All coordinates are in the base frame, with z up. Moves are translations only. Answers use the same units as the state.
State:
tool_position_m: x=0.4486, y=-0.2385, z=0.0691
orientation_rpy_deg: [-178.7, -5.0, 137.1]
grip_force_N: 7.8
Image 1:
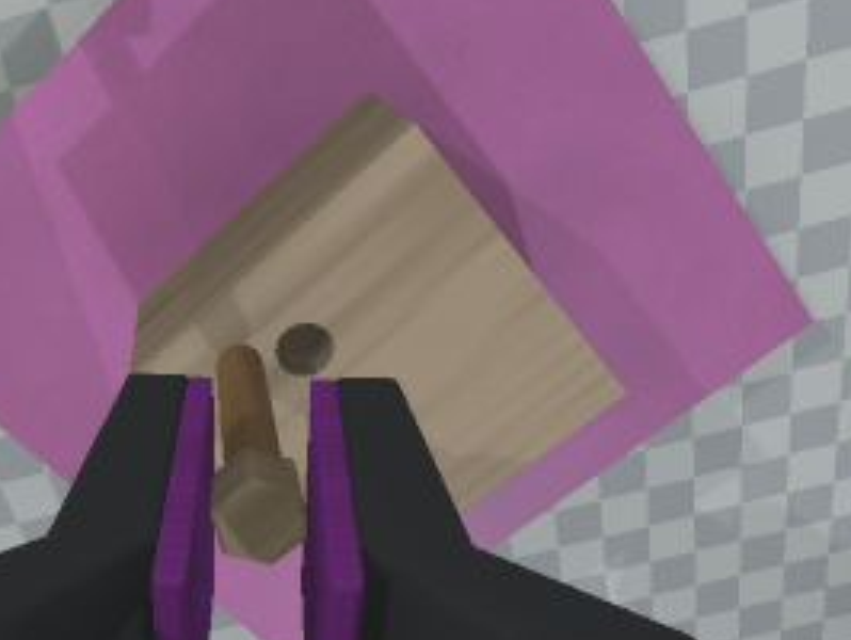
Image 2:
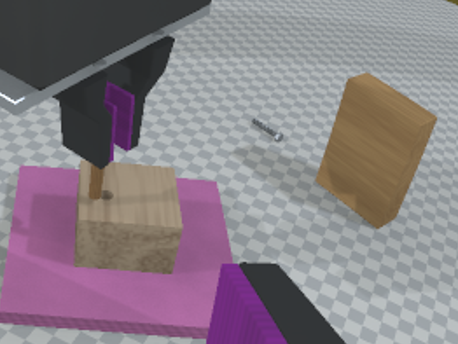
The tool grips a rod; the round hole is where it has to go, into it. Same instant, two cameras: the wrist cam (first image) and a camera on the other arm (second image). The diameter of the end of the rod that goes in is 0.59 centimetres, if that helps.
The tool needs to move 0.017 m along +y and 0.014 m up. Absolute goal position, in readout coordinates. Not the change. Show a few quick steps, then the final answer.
Now at x=0.4486, y=-0.2385, z=0.0691
Move by x=0.0000, y=0.0170, z=0.0140
x: 0.4486 + 0.0000 = 0.4486
y: -0.2385 + 0.0170 = -0.2215
z: 0.0691 + 0.0140 = 0.0831
Final answer: x=0.4486, y=-0.2215, z=0.0831
